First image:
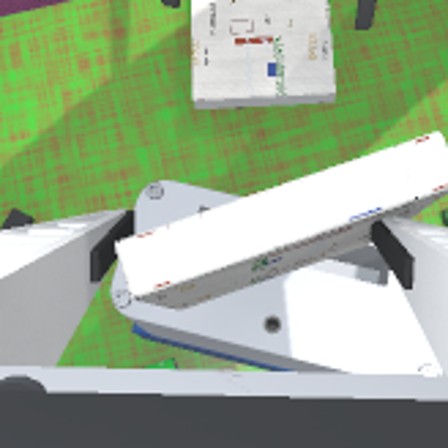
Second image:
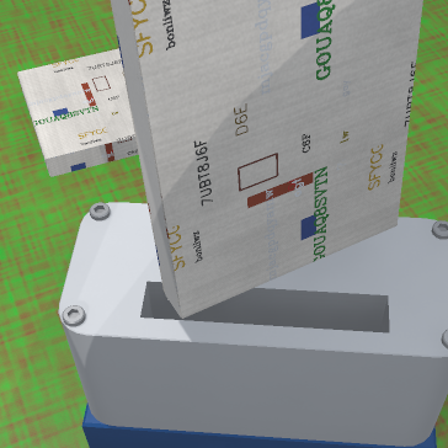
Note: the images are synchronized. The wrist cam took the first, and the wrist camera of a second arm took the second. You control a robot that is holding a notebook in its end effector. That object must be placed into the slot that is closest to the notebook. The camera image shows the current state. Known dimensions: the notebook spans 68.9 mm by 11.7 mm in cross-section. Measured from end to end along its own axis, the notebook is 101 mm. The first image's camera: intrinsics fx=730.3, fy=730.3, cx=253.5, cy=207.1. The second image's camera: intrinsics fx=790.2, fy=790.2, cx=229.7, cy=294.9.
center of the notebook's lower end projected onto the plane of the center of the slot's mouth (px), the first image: [273, 266]
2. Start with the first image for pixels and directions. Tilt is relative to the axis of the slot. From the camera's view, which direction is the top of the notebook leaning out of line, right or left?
Right
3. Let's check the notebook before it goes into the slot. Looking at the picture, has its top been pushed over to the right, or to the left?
Right
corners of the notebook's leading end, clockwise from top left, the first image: [170, 278], [363, 211], [374, 240], [180, 308]
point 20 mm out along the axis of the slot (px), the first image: [292, 231]
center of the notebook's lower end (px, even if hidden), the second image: [283, 259]
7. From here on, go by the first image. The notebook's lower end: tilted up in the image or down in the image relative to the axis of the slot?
up
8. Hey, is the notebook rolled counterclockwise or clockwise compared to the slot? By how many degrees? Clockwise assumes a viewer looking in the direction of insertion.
33° counterclockwise
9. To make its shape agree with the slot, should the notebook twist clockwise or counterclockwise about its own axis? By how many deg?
33° clockwise
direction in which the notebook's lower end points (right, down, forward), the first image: [0.00, 0.16, 0.99]
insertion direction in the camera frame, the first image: [0.03, 0.28, 0.96]
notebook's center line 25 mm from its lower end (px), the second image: [281, 189]
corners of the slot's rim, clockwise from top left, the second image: [146, 281], [388, 295], [389, 333], [140, 317]
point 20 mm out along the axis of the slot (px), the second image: [266, 262]
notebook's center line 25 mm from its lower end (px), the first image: [275, 251]
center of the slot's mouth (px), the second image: [265, 306]
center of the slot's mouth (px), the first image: [291, 245]
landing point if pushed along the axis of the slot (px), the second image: [282, 283]
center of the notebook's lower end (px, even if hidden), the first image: [273, 259]
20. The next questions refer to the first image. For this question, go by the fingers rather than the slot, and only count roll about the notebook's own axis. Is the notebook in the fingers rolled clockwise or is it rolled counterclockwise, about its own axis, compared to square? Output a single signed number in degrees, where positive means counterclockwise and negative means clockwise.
+21
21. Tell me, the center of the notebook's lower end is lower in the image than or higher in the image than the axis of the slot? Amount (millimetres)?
7 mm lower
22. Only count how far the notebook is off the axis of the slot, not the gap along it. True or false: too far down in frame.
True
